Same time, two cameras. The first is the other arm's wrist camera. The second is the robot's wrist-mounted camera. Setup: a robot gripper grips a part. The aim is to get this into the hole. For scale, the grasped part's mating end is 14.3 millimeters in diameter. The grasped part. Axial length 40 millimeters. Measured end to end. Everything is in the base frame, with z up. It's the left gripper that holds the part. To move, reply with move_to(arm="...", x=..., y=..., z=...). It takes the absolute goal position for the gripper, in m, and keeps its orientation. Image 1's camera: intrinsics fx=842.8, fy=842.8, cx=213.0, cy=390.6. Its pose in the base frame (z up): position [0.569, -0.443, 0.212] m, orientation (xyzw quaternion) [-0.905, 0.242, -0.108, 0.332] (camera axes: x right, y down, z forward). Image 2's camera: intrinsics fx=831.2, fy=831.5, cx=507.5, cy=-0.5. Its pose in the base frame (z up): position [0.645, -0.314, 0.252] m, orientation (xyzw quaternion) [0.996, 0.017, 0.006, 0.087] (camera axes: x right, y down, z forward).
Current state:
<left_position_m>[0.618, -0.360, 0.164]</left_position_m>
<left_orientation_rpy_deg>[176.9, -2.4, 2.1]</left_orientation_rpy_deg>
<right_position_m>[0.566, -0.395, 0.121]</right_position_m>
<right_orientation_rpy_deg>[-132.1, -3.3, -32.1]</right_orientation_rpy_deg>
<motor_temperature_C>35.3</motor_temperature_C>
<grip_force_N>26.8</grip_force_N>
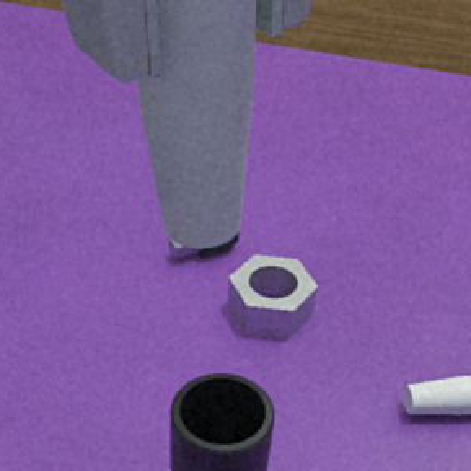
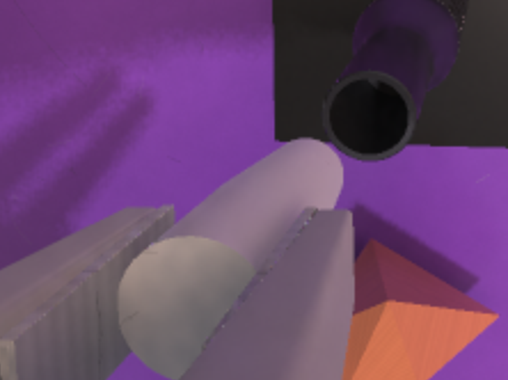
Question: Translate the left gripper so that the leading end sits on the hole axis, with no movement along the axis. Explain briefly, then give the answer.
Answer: Now at [0.618, -0.360, 0.164]
Move by [0.003, -0.004, 0.000]
x: 0.618 + 0.003 = 0.621
y: -0.360 - 0.004 = -0.364
z: 0.164 + 0.000 = 0.164
=> move_to(arm="left", x=0.621, y=-0.364, z=0.164)
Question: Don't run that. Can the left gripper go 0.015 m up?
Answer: move_to(arm="left", x=0.618, y=-0.360, z=0.179)
